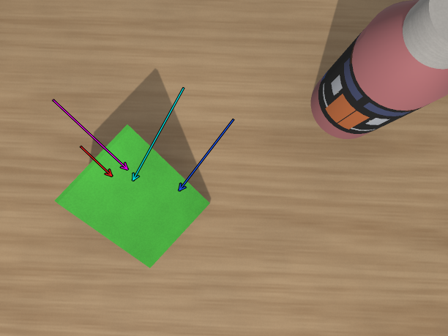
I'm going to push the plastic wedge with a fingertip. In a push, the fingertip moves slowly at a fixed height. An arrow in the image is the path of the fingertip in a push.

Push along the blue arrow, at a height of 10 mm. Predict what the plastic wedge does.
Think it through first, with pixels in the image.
The push goes from [233, 119] to [179, 190].
In the image, it goes mostly down.
The center of mass is at [131, 192].
The push's line passes right of the center of mass.
Pushing down, right of the center of mass, turns it clockwise.
Answer: It slides, and turns clockwise by about 20° (seen from above).
